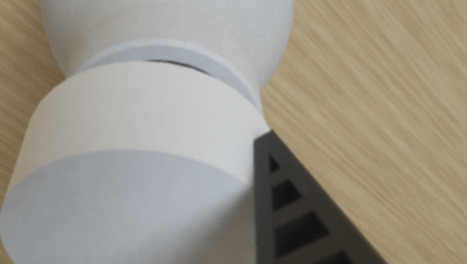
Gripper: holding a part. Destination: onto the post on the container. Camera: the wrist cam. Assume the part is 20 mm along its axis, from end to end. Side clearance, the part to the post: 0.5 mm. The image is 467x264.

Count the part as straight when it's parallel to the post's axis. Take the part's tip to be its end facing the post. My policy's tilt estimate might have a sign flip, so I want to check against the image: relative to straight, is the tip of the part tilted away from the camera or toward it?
The tip is tilted toward the camera.

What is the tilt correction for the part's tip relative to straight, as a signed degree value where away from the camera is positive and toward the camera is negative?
+5°

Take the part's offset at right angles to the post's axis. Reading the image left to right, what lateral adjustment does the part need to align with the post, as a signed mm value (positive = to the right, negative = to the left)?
+1 mm

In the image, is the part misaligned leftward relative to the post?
Yes

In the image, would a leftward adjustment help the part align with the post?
No

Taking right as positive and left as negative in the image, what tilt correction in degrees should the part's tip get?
-2°

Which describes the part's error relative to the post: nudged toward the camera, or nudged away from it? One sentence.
It's nudged toward the camera.

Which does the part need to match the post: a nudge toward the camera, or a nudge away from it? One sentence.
It needs a nudge away from the camera.
